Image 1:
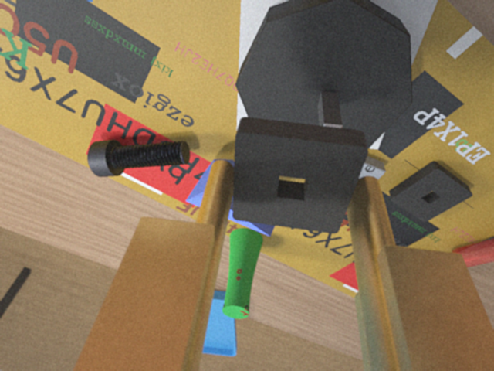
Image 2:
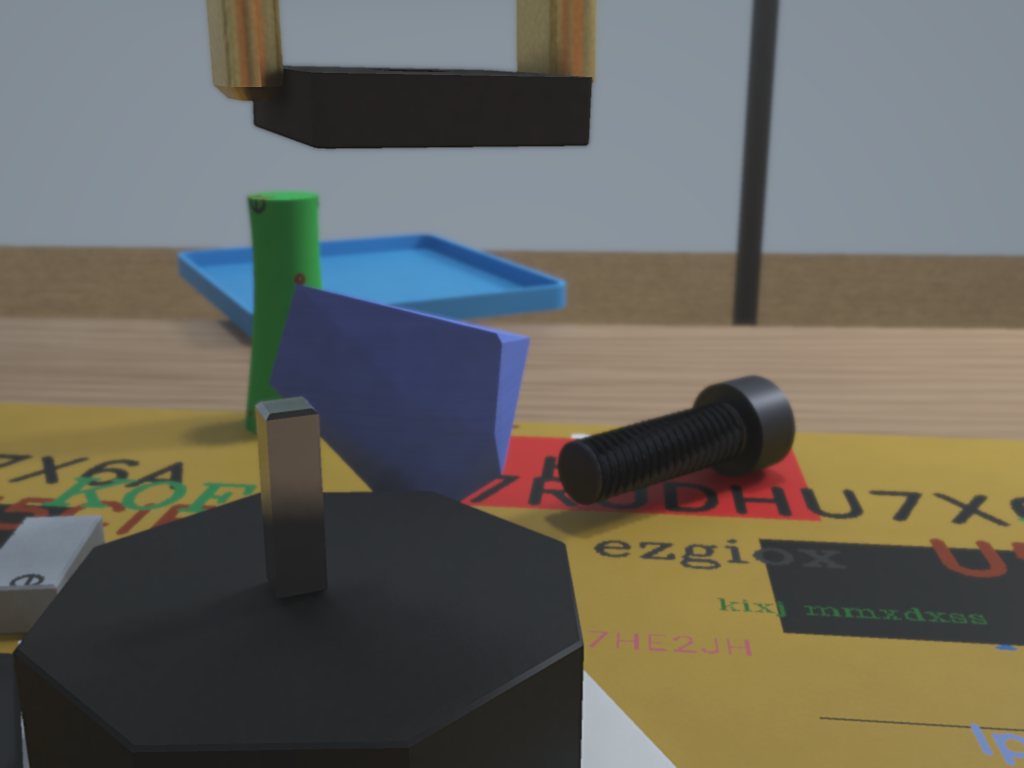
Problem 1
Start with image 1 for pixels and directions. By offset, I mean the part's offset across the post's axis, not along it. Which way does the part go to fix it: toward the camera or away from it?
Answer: Away from the camera, 13.5 mm.
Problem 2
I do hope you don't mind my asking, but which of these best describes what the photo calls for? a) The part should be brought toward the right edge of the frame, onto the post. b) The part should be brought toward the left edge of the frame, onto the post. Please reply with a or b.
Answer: a
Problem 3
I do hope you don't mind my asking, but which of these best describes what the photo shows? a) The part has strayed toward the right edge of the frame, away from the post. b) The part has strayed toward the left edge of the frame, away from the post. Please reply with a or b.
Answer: b
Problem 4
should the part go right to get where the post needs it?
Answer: yes
